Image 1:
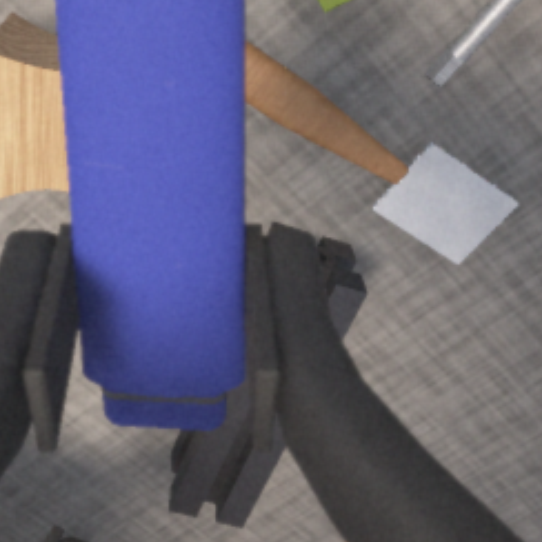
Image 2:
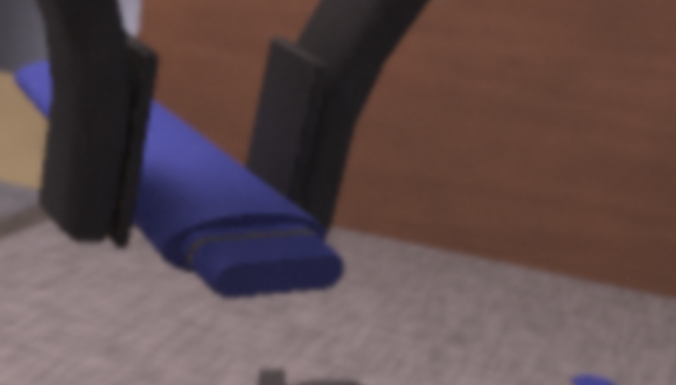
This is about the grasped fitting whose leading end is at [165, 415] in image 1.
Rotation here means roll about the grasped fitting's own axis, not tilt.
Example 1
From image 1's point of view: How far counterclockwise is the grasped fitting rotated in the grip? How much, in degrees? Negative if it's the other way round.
-3
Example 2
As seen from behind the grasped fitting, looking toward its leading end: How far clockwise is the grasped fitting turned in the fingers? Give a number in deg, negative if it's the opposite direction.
3
